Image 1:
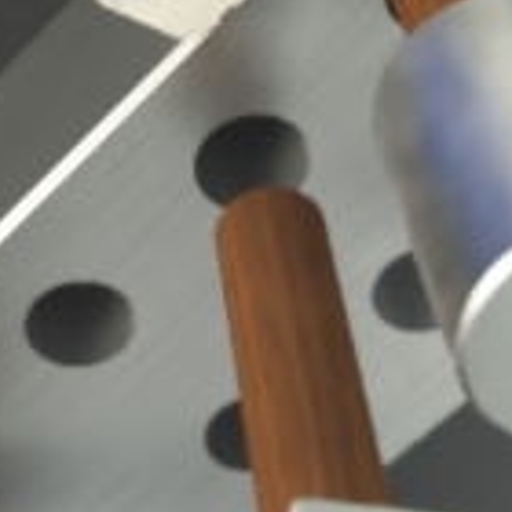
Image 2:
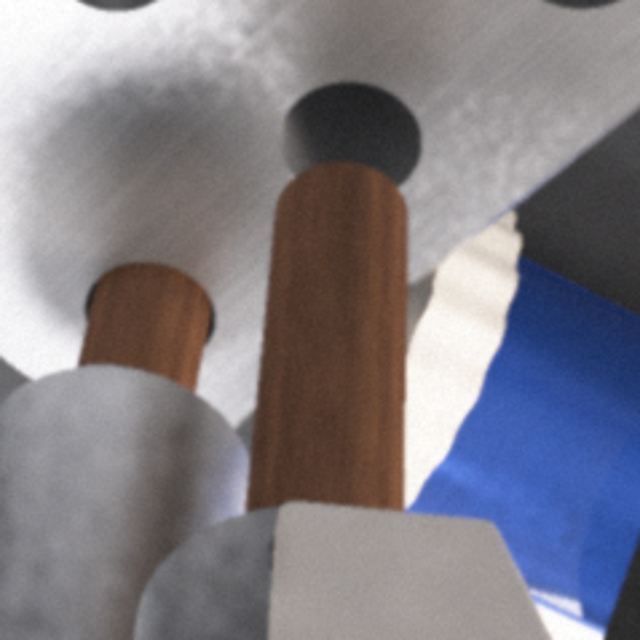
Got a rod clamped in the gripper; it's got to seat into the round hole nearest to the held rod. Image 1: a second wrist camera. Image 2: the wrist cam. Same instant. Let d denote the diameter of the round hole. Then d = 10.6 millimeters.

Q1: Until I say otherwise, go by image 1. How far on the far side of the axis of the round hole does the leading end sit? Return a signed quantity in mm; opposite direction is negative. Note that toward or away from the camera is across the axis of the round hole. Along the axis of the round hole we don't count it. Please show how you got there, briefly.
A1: Image 1: leading end at [270, 231], round hole at [252, 164]
Image 2: leading end at [341, 218], round hole at [350, 142]
Let g be the gap along the axis, d the offset away from image 1's camera, and s the offset to the right in image 1
s ≈ 0.0 mm
In image 1 it looks 5.9 mm out along the axis: 0.58 g + 0.81 d = 5.9
In image 2 it looks 5.4 mm out along the axis: 0.55 g - 0.79 d + 0.26 s = 5.4
Solving: g = 10.0 mm, d = 0.1 mm
=> 0.1

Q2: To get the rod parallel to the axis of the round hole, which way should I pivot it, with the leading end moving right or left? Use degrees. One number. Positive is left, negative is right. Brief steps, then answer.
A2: Leading end at [270, 231]
20 mm back along its center line: [301, 390]
If it were straight, that would be at [310, 385]
The difference has a component of 9.7 px left
At about 13.11 px/mm, that's 9.7 / 13.11 = 0.7 mm
Its rear end leans asin(0.7 / 20) = 2° that way, so its leading end points right
=> 2

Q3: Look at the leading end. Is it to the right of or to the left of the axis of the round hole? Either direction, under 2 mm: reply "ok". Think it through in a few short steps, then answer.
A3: Leading end at [270, 231], round hole at [252, 164]
Gap along the axis ≈ 10.0 mm
Pushed straight in, it lands at [253, 165]
Its miss has a component of 0.1 px right
Scale that way ≈ 11.26 px/mm
Offset = 0.1 / 11.26 = 0.0 mm
=> ok

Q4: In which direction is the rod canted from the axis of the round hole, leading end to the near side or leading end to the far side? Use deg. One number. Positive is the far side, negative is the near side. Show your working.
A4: If it were straight, the rod would be seen about 38° from end-on
It's seen about 38° from end-on
Its rear end leans 38 - 38 = 0°
=> 0
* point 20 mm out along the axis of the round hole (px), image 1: [288, 303]
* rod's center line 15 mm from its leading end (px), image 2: [334, 346]
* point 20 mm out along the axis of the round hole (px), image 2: [332, 305]
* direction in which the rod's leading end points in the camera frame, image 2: [0.10, -0.58, 0.81]
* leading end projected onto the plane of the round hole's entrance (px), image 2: [350, 140]
